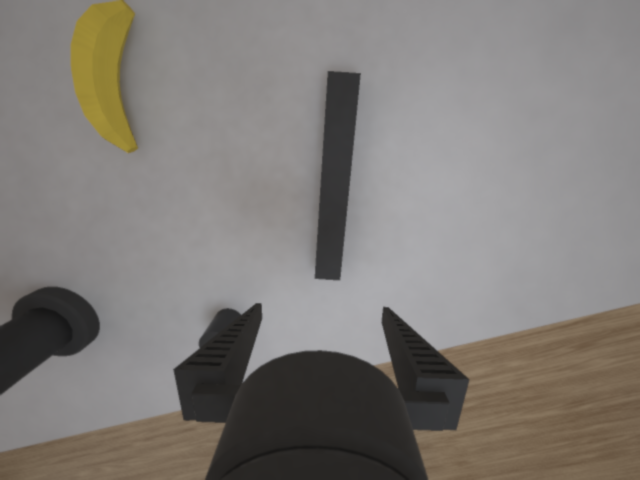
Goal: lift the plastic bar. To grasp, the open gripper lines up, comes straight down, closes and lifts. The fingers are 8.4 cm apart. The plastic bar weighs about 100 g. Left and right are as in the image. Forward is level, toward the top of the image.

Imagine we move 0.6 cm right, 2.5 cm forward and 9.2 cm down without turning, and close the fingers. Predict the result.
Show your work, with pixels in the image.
Open fingertips: [287, 236] and [370, 239]
Their height above the table: 2.6 cm
Way in: clear.
Between the pads: nothing. They close 0.5 cm short of it.
Answer: The fingers miss it, and close on air.
